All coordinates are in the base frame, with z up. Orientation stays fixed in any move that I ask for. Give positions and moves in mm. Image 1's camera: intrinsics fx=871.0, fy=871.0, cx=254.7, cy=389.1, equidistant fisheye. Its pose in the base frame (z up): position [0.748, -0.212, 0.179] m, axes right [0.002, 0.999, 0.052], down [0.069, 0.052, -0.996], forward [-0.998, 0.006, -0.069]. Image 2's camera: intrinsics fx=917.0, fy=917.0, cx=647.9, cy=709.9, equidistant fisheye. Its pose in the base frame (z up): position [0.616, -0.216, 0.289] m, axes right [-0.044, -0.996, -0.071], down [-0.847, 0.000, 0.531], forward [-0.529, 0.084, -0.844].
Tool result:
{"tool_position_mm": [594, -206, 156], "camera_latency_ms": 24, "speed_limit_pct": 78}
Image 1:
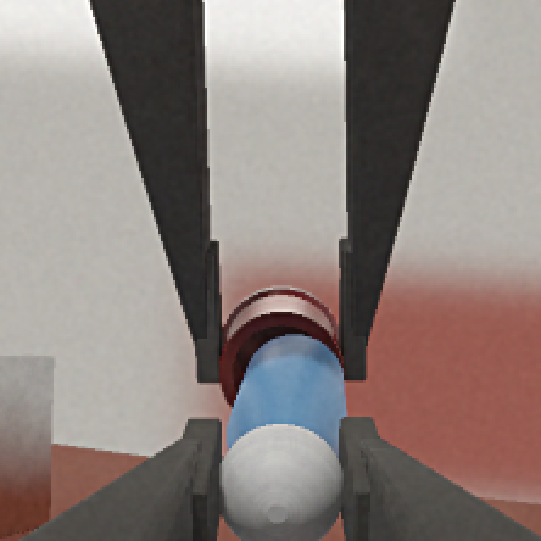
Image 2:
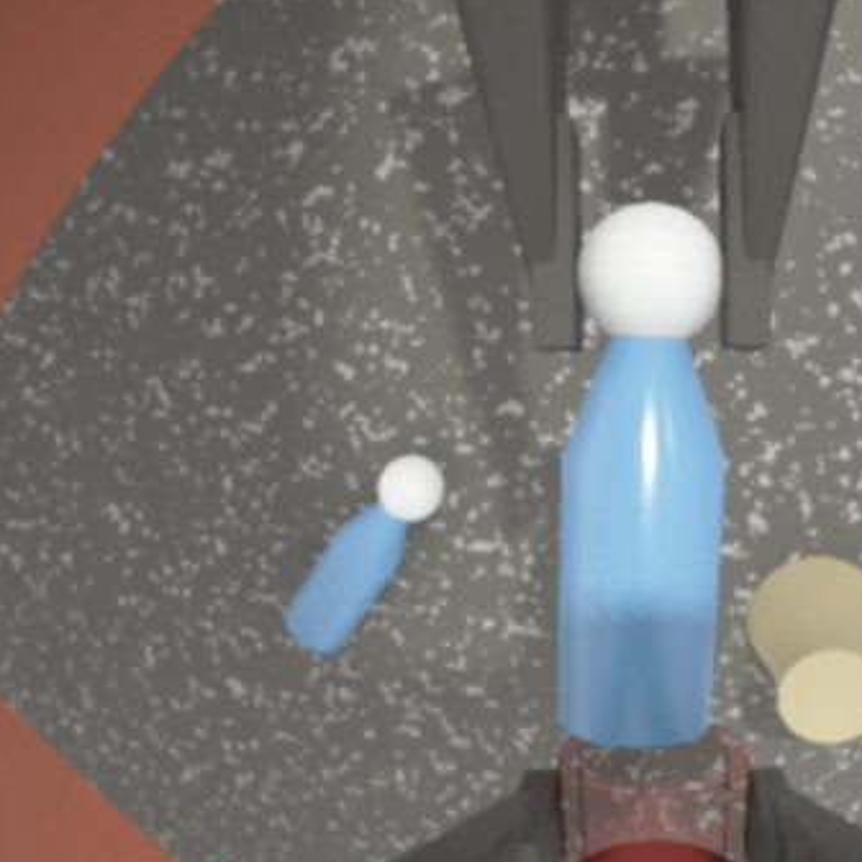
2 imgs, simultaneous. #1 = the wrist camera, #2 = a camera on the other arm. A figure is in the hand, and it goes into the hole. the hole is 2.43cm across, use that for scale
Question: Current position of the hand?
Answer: [594, -206, 156]
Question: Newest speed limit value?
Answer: 78%
